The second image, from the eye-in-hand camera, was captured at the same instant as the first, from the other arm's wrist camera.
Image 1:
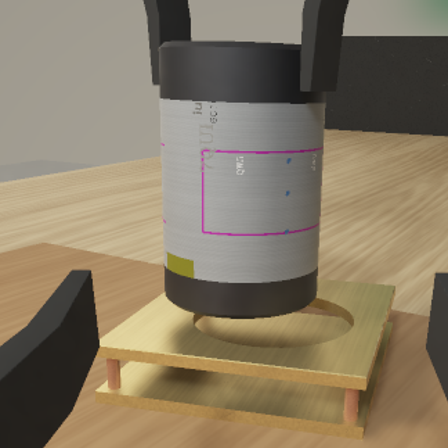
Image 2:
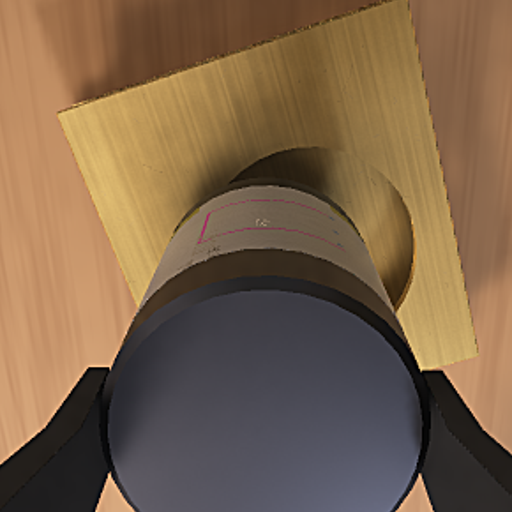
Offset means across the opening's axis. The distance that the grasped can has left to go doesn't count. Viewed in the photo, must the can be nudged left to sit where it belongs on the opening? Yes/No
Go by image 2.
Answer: No
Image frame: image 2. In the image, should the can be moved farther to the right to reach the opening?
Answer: Yes
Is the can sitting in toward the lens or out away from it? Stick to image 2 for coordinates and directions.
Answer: out
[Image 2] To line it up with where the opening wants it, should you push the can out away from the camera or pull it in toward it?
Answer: Pull in
